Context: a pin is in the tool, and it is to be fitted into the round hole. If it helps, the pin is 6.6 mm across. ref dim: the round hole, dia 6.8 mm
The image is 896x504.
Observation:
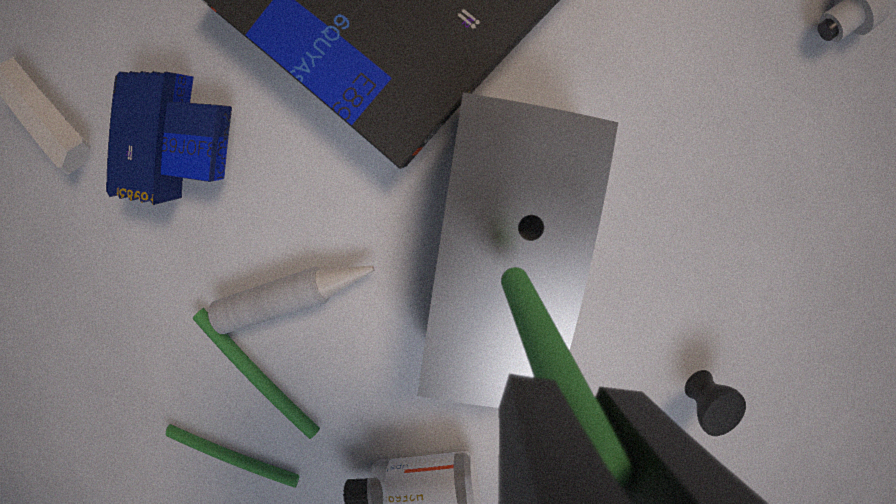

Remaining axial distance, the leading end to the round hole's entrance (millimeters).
Can't tell exactly from nearly end-on: roughly 5 to 18 mm. A side view would help.
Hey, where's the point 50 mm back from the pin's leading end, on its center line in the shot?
(564, 392)
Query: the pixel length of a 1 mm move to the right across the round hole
3.9
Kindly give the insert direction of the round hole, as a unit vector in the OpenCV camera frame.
[0.05, -0.23, 0.97]
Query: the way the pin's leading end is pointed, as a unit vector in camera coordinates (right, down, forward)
[0.00, -0.24, 0.97]
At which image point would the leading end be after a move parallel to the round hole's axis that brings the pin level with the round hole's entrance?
(510, 267)
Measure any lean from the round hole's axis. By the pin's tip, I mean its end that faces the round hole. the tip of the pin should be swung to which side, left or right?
right
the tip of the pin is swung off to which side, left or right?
left
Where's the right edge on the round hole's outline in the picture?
(544, 228)
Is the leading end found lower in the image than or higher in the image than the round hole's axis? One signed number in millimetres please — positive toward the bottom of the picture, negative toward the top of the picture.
+10.6
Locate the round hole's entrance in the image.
(531, 227)
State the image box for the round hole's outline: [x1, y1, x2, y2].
[517, 214, 544, 240]
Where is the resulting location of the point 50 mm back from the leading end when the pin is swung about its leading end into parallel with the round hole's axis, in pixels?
(548, 390)
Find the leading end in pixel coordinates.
(514, 280)
